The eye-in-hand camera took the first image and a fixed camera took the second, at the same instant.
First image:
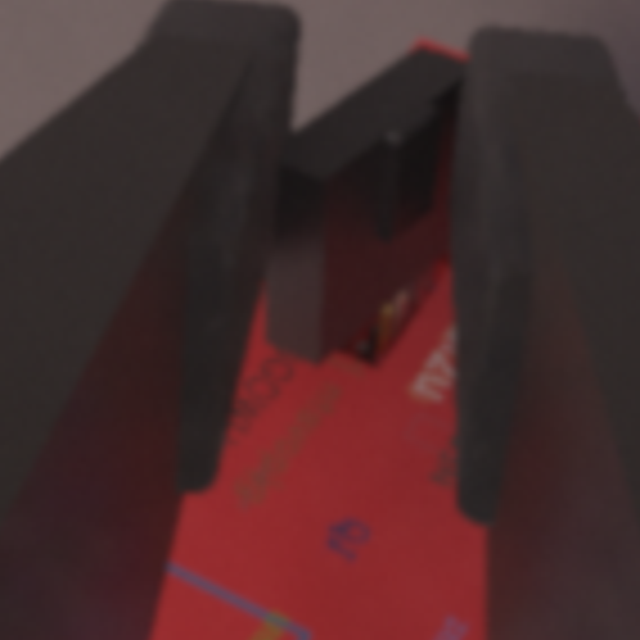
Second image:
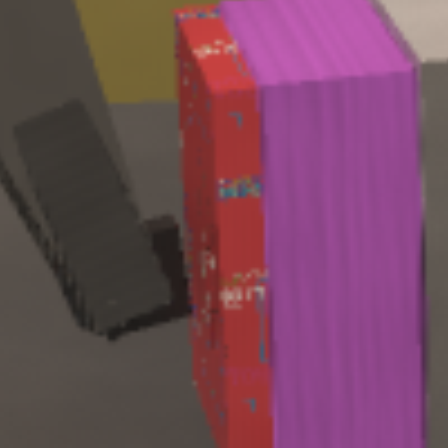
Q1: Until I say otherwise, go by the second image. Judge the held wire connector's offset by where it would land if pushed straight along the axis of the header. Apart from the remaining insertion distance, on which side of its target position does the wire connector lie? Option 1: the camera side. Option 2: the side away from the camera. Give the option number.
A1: 1
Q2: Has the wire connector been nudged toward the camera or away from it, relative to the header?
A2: Toward it
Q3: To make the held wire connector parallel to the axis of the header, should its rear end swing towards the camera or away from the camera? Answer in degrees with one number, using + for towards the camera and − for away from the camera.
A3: -3
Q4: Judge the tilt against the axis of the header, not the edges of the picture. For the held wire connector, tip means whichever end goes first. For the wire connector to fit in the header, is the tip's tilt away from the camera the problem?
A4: Yes
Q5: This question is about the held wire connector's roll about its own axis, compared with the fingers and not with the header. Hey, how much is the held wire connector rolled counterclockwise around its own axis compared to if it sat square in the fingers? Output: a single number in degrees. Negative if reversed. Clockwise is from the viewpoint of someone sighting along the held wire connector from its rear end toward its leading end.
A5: -29
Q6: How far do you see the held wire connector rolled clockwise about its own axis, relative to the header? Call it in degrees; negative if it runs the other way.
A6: 7
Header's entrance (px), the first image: (402, 279)
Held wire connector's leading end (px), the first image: (364, 294)
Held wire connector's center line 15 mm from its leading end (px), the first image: (374, 130)
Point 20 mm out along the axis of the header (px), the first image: (431, 93)
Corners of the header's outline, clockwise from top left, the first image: (424, 198), (481, 221), (378, 370), (315, 342)
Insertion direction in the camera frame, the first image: [-0.09, 0.84, 0.54]
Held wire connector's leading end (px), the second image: (182, 264)
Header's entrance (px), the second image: (211, 301)
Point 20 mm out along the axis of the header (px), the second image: (109, 313)
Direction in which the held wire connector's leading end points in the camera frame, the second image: [0.94, -0.24, 0.24]
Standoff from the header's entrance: 5.3 mm
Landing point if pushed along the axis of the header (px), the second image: (209, 261)
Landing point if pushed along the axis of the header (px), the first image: (358, 340)
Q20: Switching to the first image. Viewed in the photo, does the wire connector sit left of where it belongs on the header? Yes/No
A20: Yes
